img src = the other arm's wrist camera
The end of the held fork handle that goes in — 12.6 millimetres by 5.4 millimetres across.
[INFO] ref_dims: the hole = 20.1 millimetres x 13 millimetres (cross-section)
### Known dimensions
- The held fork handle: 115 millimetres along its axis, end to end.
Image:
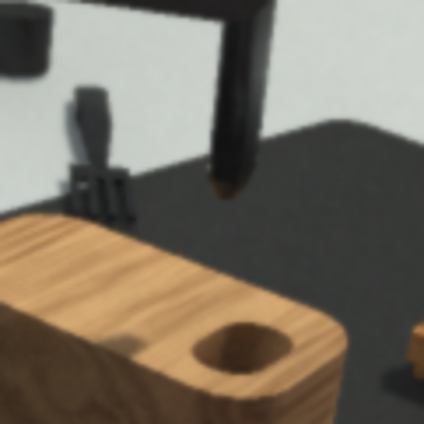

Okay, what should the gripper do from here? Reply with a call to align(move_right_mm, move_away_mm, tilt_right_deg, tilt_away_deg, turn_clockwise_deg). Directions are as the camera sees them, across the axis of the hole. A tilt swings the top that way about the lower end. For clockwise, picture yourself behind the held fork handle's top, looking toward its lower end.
align(5.6, -2.7, 1, 3, 11)
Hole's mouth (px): x=242, y=347
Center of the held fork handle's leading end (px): x=230, y=190
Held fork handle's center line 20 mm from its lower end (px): x=243, y=71
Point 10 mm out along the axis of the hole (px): x=251, y=292
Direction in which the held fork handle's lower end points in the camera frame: [-0.06, 0.89, 0.44]
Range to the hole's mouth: 23.9 cm
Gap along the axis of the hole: 25.8 mm
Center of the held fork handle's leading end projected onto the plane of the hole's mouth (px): x=210, y=335
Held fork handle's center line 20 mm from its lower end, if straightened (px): x=247, y=69
